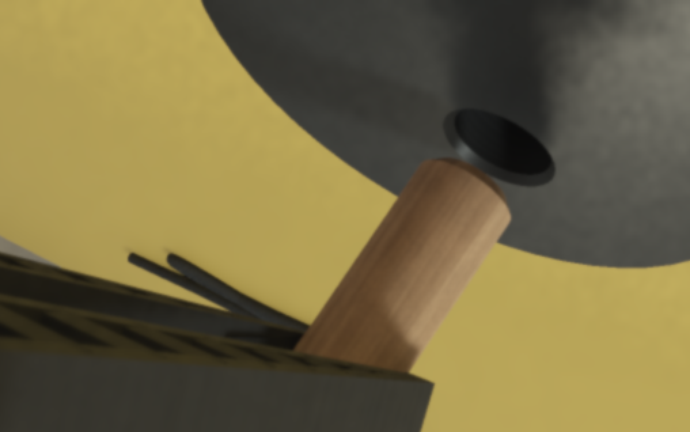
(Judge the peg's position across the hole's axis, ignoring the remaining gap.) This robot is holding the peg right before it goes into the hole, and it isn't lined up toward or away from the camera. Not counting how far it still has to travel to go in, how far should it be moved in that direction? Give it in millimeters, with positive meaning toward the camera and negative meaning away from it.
-1 mm
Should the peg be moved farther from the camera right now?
Yes
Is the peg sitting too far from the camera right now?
No
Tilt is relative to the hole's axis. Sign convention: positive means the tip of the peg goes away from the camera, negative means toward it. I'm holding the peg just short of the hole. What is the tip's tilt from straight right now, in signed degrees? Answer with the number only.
-3
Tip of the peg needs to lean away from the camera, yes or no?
Yes
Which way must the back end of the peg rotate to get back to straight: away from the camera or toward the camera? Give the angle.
Toward the camera, 3°
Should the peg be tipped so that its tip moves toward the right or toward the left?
Its tip should move toward the left.
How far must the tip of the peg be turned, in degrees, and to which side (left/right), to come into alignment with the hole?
4 degrees, left
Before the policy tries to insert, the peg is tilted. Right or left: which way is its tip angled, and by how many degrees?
Right, 4 degrees
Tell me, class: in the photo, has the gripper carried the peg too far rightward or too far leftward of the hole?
It has carried it too far leftward.
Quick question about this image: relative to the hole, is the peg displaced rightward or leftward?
It's displaced leftward.
